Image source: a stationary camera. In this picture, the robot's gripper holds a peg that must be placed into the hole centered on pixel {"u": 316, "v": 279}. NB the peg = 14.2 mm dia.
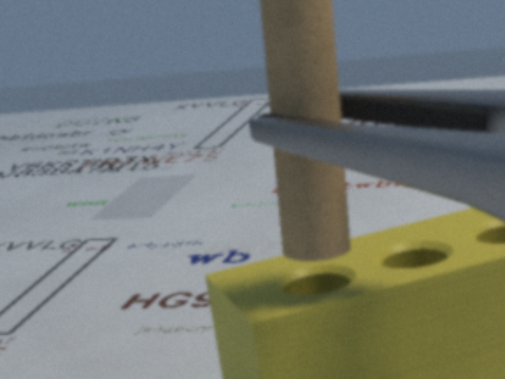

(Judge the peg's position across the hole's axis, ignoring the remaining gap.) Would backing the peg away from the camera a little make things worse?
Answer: No

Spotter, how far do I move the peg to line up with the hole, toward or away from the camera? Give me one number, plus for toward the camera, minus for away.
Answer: -8.5 mm

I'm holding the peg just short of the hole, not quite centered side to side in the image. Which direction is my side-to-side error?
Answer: Rightward.

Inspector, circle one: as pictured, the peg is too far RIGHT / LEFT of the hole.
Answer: Right

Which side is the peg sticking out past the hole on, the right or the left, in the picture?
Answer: right

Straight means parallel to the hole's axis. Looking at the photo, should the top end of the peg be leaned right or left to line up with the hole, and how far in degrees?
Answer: Left, 3°
